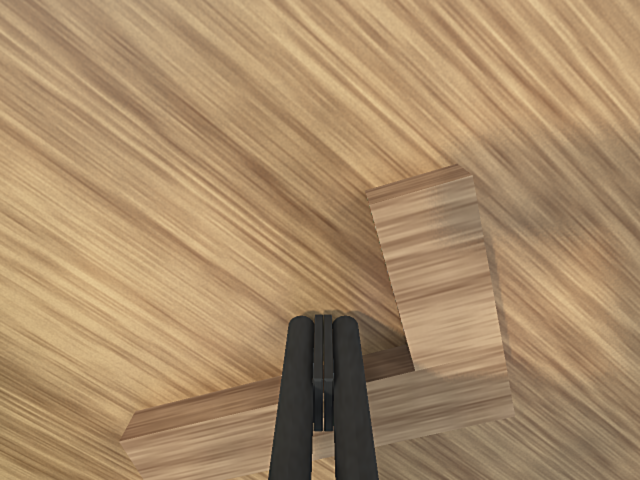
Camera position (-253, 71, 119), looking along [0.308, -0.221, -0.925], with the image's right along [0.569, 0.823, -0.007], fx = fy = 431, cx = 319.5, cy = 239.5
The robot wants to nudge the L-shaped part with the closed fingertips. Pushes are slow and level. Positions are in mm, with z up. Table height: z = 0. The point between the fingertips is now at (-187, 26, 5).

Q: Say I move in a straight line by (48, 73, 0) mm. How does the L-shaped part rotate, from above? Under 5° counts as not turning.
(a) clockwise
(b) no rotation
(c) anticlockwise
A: a
